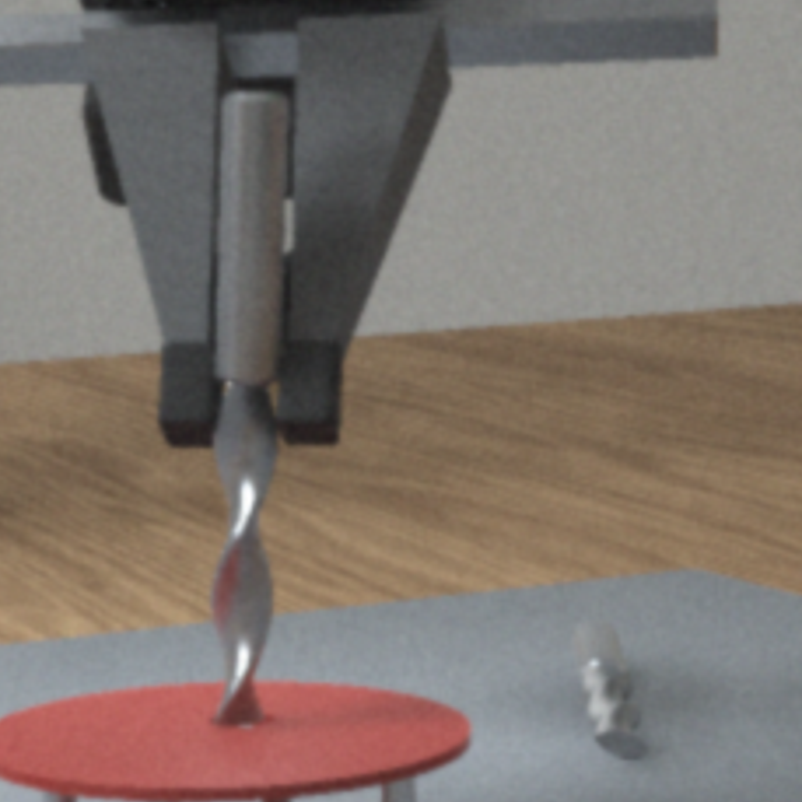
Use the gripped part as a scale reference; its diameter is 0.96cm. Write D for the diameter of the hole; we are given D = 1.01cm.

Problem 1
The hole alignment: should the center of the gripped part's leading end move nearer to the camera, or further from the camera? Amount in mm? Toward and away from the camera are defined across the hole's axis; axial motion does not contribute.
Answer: Can't tell exactly from this view: somewhere between 5.0 mm nearer and 6.0 mm further. I'd look again from closer, or from another side.
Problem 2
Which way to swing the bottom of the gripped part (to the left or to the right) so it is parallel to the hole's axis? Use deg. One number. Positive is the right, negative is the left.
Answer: 3
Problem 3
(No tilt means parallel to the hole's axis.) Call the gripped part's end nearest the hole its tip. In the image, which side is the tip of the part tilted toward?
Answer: Left
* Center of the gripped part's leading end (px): [238, 721]
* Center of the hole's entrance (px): [242, 719]
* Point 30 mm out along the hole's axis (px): [235, 524]
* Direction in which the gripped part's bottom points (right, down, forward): [0.00, 0.98, 0.20]
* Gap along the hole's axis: 0.4 mm
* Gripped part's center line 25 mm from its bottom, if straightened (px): [233, 558]
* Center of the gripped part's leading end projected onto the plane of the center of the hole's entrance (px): [238, 724]
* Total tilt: 3°
